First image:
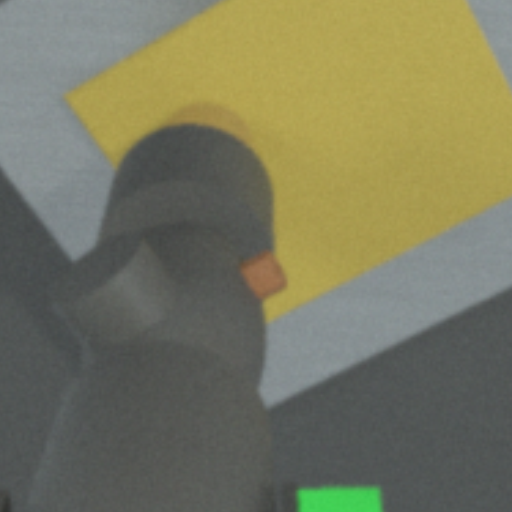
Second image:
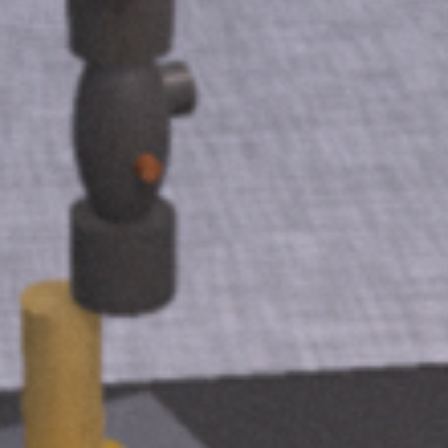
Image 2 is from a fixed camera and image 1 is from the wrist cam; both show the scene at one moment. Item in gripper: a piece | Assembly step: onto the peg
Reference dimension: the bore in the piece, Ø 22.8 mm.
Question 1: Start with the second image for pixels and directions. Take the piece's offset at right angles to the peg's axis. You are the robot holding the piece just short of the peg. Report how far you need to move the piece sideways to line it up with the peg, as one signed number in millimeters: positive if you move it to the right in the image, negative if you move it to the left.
-16.1 mm
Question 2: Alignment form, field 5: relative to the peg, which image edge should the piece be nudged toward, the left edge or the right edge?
Left edge
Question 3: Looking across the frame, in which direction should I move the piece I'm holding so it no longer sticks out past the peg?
To the left.
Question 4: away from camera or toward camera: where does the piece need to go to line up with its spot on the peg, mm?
away from camera, 2.3 mm
